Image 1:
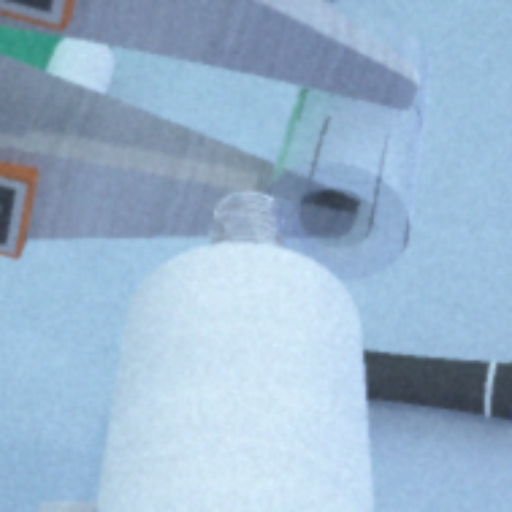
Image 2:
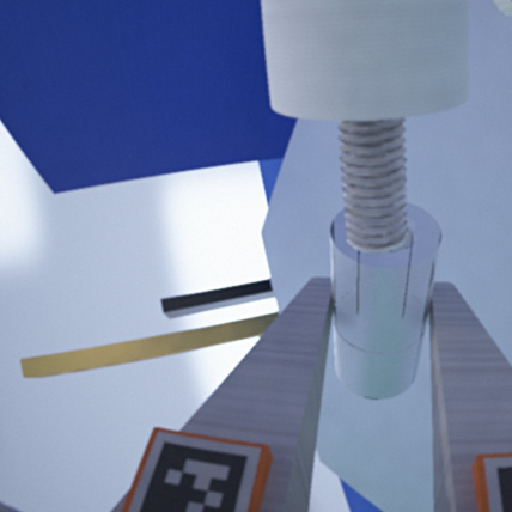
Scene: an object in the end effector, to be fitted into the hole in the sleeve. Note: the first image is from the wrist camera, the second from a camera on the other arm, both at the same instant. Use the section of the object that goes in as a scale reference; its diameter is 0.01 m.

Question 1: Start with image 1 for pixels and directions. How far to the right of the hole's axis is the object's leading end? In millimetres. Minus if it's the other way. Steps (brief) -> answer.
Leading end at (247, 219), hole at (334, 224)
Gap along the axis ≈ 7.6 mm
Pushed straight in, it lands at (258, 186)
Its miss has a component of 83.5 px to the left
Scale that way ≈ 7.14 px/mm
Offset = 83.5 / 7.14 = 11.7 mm
So: -11.7
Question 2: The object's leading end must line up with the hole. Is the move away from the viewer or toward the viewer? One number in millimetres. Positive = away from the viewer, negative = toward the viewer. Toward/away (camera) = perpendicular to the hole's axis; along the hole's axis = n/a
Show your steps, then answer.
Image 1: leading end at (247, 219), hole at (334, 224)
Image 2: leading end at (377, 238), hole at (386, 230)
Let g be the gap along the axis, d the offset away from image 1's camera, and s the offset to the right in image 1
s ≈ -11.7 mm
In image 1 it looks 2.0 mm out along the axis: 0.63 g + 0.78 d + 0.05 s = 2.0
In image 2 it looks -1.4 mm across the axis (right is positive): 0.99 d - 0.12 s = -1.4
Solving: g = 7.6 mm, d = -2.8 mm
So: 2.8
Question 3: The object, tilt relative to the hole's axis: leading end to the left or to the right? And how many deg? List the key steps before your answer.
Leading end at (247, 219)
30 mm back along its center line: (241, 377)
If it were straight, that would be at (194, 380)
The difference has a component of 44.3 px to the right
At about 8.82 px/mm, that's 44.3 / 8.82 = 5.0 mm
Its back end leans asin(5.0 / 30) = 10° that way, so its leading end points to the left
So: Left, 10°
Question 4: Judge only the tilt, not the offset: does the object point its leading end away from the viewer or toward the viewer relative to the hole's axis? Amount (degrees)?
Away, 4°
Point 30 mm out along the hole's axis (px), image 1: (299, 376)
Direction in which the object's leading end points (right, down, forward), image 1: [0.03, -0.70, 0.71]
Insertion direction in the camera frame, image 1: [0.21, -0.72, 0.67]
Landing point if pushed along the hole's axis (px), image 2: (375, 272)
